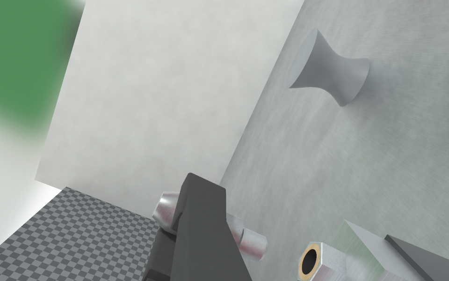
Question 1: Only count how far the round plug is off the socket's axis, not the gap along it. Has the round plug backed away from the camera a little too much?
No
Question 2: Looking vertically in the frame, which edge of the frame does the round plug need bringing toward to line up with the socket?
The top edge
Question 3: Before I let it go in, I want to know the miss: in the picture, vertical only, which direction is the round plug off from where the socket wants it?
Down
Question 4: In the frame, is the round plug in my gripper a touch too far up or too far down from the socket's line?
down
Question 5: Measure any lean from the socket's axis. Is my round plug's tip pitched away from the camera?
Yes.
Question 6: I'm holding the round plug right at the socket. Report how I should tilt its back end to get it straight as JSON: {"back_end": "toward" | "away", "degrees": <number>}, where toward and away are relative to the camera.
{"back_end": "away", "degrees": 2.0}
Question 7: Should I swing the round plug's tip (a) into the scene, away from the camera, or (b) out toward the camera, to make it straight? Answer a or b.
b
